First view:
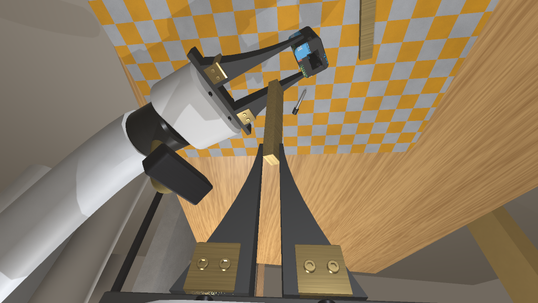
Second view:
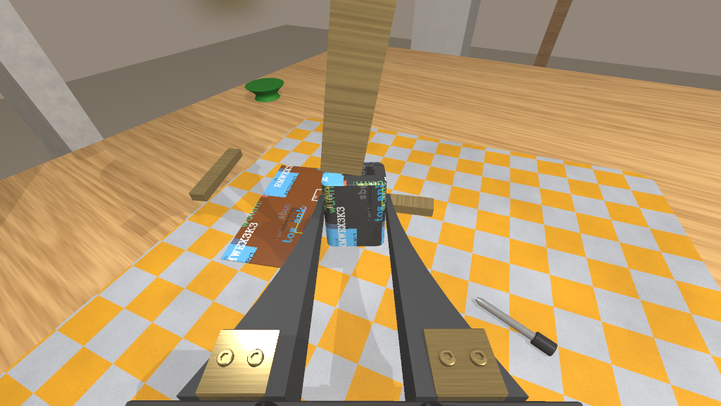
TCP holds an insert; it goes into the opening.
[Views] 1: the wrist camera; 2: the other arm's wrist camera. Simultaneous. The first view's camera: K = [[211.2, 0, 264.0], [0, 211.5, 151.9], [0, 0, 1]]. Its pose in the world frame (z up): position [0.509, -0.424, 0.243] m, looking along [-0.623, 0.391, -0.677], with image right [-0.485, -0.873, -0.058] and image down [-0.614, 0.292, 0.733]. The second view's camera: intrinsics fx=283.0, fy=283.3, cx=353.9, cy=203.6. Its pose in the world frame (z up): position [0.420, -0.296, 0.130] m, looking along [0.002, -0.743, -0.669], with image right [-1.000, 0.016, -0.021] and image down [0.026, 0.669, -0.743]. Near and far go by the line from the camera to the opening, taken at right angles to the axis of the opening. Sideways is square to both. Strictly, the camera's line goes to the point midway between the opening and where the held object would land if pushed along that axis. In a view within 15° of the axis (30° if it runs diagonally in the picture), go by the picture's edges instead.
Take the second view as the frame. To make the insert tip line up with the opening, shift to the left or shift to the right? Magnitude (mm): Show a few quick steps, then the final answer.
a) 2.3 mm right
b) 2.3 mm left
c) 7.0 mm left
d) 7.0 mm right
Leading end at (341, 166), opening at (358, 170)
Gap along the axis ≈ 21.7 mm
Pushed straight in, it lands at (344, 216)
Its miss has a component of 15.6 px to the left
Scale that way ≈ 2.23 px/mm
Offset = 15.6 / 2.23 = 7.0 mm
=> d

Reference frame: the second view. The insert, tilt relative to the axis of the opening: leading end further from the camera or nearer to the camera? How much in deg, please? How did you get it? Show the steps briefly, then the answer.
If it were straight, the insert would be seen about 64° from end-on
It's seen about 50° from end-on
Its back end leans 64 - 50 = 14° nearer to the camera, so its leading end points further from the camera
=> Further, 14°

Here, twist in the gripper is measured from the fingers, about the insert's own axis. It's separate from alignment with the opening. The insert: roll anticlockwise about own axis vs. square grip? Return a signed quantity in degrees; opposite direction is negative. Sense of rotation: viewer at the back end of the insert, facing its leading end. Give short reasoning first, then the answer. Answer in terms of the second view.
Across its leading end, its midline runs from (321, 163) to (361, 168)
Square in the fingers, that would run from (324, 158) to (359, 174)
So it's rolled about 25° anticlockwise
=> 25

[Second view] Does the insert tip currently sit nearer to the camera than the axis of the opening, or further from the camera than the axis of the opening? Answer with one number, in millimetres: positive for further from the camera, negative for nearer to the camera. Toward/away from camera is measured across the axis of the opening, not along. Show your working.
The second view: leading end at (341, 166), opening at (358, 170)
The first view: leading end at (276, 86), opening at (315, 60)
Let g be the gap along the axis, d the offset away from the second view's camera, and s the offset to the right in the second view
s ≈ -7.0 mm
In the second view it looks 1.5 mm out along the axis: 0.89 g + 0.45 d + 0.01 s = 1.5
In the first view it looks -37.7 mm across the axis (right is positive): 0.98 d - 0.19 s = -37.7
Solving: g = 21.9 mm, d = -39.8 mm
=> -39.8
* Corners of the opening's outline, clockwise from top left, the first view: (307, 54), (317, 49), (323, 64), (312, 70)
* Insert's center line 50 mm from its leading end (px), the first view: (273, 131)
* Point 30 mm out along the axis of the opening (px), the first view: (324, 73)
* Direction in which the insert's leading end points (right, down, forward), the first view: [0.07, -0.84, 0.53]
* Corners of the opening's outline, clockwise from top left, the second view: (343, 166), (373, 165), (374, 174), (342, 175)
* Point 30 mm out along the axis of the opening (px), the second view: (357, 110)
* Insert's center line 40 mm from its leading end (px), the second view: (357, 40)
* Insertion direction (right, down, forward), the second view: [0.02, 0.83, 0.55]
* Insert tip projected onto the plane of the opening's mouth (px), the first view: (273, 75)
